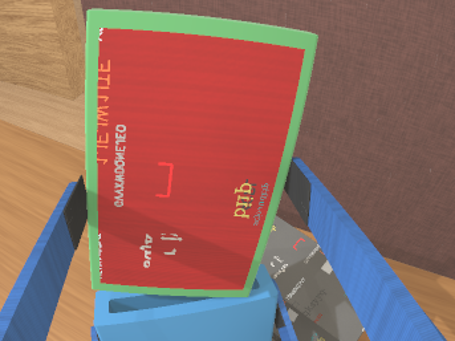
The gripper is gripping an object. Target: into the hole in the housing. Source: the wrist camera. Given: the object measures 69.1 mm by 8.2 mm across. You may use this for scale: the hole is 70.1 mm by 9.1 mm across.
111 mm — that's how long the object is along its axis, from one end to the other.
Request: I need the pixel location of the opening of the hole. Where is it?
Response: (184, 295)

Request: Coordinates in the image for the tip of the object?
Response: (171, 288)

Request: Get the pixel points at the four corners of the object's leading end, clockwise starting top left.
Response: (94, 276), (246, 284), (249, 297), (91, 289)

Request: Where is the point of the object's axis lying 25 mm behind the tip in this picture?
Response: (177, 247)

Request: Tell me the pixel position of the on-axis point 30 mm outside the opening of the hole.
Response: (177, 246)

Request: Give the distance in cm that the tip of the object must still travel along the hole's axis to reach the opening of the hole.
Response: 0.8 cm

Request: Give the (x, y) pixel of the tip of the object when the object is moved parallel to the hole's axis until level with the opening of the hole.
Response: (173, 301)

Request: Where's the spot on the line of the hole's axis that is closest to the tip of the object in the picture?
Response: (182, 283)

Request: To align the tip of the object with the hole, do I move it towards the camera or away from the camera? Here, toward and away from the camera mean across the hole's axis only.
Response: away

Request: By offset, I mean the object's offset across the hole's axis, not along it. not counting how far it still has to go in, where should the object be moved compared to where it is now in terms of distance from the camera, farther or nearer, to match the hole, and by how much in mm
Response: farther, 2 mm

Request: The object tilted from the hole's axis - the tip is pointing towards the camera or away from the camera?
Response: away

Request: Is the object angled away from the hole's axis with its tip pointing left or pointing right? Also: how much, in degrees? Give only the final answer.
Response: left, 11°

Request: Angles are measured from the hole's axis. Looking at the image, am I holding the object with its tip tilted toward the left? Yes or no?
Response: Yes
